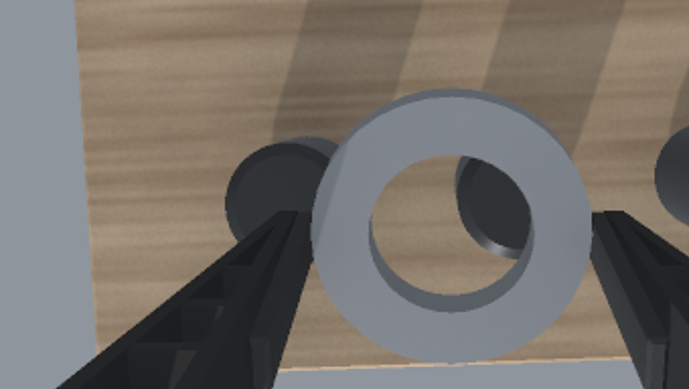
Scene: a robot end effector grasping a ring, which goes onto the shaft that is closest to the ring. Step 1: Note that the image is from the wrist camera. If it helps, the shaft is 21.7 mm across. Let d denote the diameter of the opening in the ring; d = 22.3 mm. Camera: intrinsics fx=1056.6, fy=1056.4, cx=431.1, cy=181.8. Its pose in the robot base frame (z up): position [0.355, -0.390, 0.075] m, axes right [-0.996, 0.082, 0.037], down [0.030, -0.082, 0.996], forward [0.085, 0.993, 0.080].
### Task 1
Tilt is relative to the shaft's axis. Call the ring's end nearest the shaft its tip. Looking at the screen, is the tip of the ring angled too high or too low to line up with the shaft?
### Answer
Too high
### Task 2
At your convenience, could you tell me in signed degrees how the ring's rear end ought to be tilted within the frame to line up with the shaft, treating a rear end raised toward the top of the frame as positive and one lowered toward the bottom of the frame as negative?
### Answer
+11°
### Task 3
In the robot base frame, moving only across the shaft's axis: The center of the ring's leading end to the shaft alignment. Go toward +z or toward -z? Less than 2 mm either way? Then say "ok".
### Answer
ok
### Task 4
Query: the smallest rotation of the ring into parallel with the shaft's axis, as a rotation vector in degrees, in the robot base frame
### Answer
[11, -1, 0]
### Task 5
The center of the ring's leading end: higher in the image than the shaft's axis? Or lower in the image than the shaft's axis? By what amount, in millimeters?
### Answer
Lower, 0.1 mm
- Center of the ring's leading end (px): [450, 220]
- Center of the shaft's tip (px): [520, 198]
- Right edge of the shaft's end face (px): [572, 198]
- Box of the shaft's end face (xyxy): [469, 146, 572, 249]
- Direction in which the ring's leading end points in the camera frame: [0.01, -0.27, 0.96]
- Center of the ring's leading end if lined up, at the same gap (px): [538, 220]
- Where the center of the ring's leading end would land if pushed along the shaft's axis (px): [448, 198]
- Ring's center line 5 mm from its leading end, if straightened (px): [451, 224]
